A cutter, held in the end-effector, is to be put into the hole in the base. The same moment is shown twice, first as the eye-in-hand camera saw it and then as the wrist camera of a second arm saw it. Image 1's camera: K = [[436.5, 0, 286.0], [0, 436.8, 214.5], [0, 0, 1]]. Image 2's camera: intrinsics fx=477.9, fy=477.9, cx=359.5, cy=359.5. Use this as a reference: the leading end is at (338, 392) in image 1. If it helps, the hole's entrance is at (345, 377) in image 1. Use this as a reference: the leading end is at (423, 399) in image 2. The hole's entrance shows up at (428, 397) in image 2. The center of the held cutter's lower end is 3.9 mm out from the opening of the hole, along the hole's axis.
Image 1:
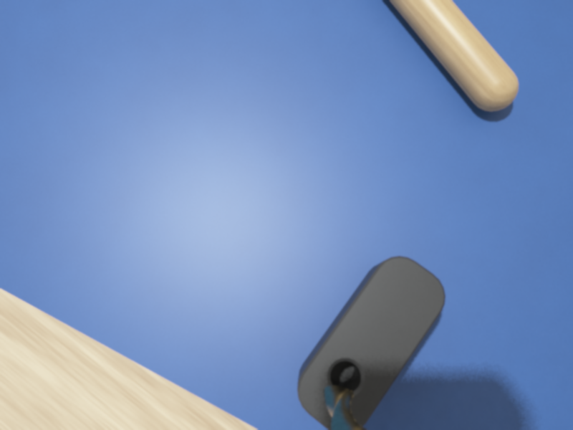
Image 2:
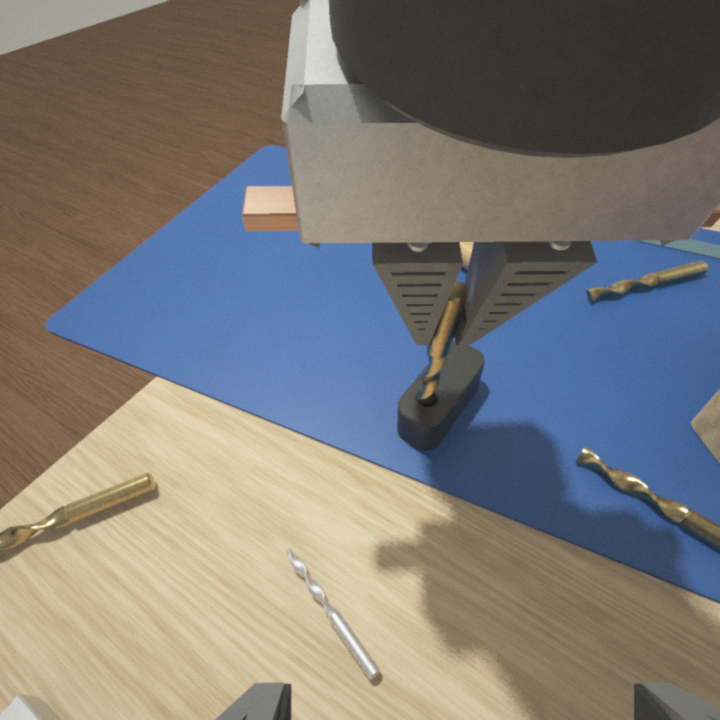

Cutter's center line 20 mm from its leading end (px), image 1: (347, 425)
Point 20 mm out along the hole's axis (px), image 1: (353, 389)
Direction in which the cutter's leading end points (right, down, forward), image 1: [0.00, 0.00, 1.00]
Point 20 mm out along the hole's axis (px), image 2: (431, 371)
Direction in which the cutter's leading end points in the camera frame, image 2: [0.00, 0.49, 0.87]
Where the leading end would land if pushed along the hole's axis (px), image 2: (423, 404)
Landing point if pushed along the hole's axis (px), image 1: (337, 390)
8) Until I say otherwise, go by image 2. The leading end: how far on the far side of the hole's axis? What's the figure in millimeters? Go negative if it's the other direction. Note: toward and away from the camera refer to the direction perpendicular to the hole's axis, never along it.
-4.1
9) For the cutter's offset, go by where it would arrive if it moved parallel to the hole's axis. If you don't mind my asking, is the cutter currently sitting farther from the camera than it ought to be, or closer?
closer
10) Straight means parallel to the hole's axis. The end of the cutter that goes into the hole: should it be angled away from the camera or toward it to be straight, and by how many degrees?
Toward the camera, 11°
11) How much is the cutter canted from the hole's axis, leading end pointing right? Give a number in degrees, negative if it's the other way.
-4
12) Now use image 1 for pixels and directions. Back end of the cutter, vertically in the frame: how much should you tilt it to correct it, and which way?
12°, up
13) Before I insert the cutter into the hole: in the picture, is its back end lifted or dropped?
Dropped
